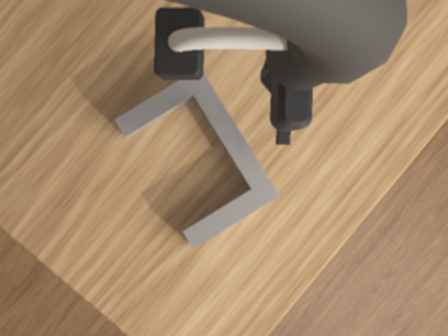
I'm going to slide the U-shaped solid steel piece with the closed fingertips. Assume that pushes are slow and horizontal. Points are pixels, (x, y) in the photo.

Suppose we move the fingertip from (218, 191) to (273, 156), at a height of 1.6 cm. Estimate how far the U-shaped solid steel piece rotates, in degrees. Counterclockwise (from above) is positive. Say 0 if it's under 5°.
23
